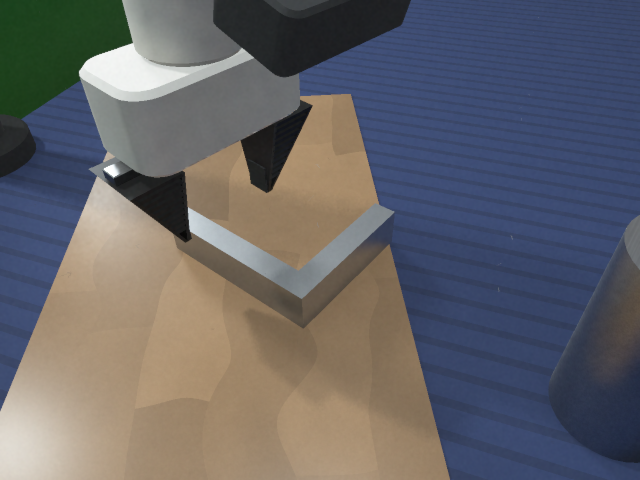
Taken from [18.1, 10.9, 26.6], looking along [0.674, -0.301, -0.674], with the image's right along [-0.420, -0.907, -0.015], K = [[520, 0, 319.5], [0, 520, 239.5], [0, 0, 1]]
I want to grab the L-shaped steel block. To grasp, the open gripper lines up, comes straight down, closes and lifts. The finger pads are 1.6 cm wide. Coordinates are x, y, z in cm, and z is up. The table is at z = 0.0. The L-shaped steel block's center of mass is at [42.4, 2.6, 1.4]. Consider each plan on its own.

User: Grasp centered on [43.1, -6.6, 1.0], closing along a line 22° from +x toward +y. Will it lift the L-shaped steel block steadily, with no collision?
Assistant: No

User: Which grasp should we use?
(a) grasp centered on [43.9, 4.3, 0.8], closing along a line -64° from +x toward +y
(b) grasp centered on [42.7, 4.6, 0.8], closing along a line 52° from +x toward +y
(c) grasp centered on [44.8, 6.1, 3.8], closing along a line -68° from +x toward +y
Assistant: (a)

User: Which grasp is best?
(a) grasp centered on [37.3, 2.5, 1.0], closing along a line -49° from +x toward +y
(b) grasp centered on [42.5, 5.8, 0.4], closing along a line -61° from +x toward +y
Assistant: (b)

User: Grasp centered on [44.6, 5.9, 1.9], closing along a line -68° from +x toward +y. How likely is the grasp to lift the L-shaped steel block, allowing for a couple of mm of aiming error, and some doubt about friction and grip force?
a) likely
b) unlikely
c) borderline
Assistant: c
